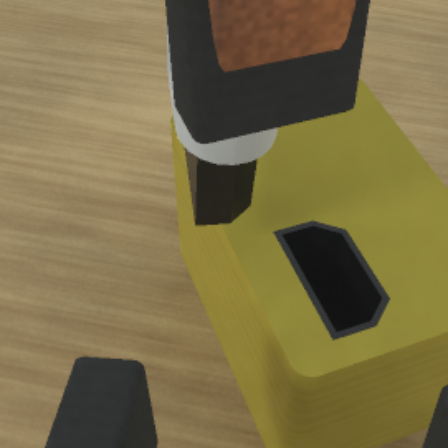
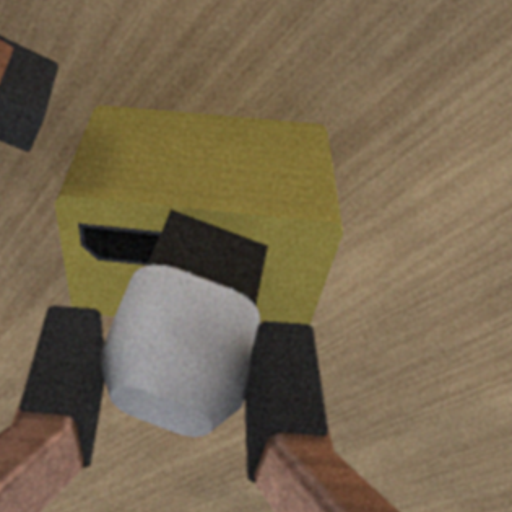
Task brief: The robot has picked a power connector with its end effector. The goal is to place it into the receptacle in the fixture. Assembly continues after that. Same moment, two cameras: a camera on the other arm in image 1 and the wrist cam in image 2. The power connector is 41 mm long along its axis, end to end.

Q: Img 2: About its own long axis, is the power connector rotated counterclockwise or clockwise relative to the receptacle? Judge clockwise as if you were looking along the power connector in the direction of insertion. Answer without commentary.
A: clockwise

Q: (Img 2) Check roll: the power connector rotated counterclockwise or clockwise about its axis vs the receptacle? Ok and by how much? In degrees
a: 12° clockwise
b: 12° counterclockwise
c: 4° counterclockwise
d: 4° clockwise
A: a

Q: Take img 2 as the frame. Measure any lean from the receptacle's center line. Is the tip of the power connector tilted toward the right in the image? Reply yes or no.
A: yes

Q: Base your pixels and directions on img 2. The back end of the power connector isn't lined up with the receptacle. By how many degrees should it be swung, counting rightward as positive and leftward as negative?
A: +8°

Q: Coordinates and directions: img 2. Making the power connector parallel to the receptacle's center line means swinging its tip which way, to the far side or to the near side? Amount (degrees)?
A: 1° to the far side

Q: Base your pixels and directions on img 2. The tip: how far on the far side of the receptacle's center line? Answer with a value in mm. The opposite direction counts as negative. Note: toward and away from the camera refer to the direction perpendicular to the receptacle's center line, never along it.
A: -15.9

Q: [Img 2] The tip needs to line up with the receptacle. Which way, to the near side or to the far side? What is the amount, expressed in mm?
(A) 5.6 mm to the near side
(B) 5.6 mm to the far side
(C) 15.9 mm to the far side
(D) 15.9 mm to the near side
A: C
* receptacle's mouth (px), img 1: (334, 272)
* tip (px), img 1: (216, 172)
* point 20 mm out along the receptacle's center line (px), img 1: (352, 187)
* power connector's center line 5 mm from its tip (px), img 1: (217, 152)
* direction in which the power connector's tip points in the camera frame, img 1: [-0.11, 0.48, 0.87]
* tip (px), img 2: (212, 241)
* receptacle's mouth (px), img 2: (128, 246)
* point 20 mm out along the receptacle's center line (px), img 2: (113, 309)
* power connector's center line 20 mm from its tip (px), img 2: (190, 312)
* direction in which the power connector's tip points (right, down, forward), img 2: [0.27, -0.69, 0.67]
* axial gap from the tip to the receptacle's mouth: 9.5 mm
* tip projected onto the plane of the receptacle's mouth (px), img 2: (215, 211)
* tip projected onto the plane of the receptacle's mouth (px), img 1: (216, 211)
